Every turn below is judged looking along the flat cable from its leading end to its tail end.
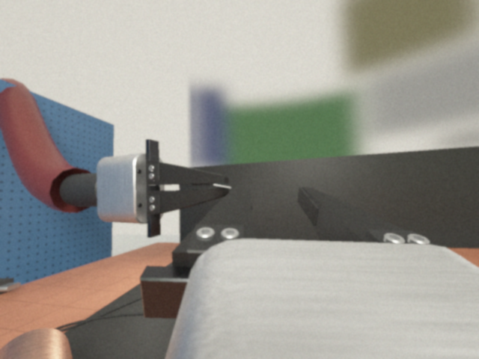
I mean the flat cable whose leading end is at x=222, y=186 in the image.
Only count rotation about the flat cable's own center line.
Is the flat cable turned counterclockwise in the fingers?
no

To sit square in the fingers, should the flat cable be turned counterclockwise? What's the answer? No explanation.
yes
